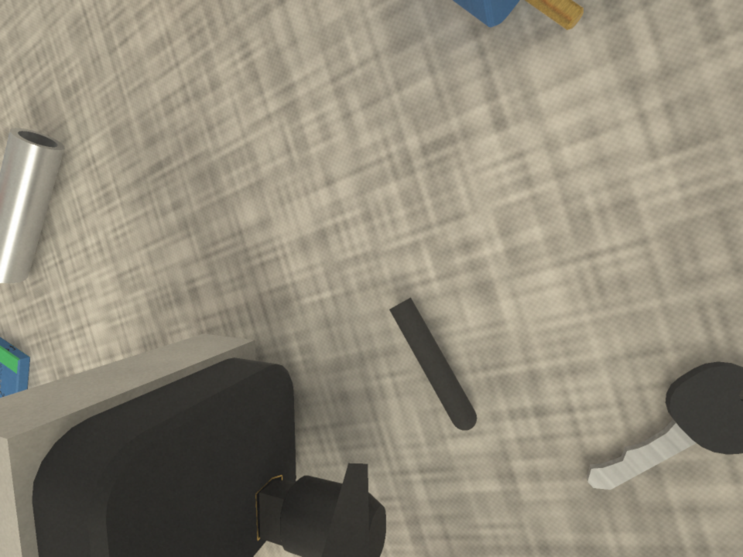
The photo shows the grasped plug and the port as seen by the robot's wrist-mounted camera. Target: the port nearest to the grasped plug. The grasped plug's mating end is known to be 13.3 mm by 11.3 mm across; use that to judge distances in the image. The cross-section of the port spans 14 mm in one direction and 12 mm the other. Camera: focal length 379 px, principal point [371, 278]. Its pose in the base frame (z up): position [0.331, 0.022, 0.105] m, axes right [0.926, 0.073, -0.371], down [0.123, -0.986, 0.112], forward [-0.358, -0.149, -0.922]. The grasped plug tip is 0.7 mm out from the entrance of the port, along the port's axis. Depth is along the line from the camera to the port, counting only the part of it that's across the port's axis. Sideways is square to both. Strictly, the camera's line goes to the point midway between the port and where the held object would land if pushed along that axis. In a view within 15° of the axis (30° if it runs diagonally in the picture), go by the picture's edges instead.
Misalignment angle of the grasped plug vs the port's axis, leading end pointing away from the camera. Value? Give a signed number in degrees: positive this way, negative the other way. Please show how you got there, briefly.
If it were straight, the grasped plug would be seen about 60° from end-on
It's seen about 57° from end-on
Its rear end leans 60 - 57 = 3° toward the camera, so its leading end points away from the camera
=> +3
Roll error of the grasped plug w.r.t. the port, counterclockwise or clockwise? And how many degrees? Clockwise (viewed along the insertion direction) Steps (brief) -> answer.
Across its leading end, its midline runs from [271, 482] to [272, 526]
Matched to the port, that would run from [269, 483] to [273, 525]
So it's rolled about 6° clockwise
=> 6° clockwise
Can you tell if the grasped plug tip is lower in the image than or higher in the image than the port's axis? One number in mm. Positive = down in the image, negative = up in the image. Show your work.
Leading end at [271, 504], port at [270, 503]
Gap along the axis ≈ 0.7 mm
Pushed straight in, it lands at [269, 503]
Its miss has a component of 0.9 px down in the image
Scale that way ≈ 3.95 px/mm
Offset = 0.9 / 3.95 = 0.2 mm
=> +0.2
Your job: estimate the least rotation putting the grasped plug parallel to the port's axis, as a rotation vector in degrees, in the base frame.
[0, 2, -3]
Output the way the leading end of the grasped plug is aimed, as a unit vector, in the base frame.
[-0.99, -0.14, -0.04]
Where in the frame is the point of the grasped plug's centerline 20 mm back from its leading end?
[329, 520]
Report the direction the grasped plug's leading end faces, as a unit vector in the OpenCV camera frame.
[-0.91, 0.01, 0.41]
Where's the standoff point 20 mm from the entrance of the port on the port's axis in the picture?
[329, 521]
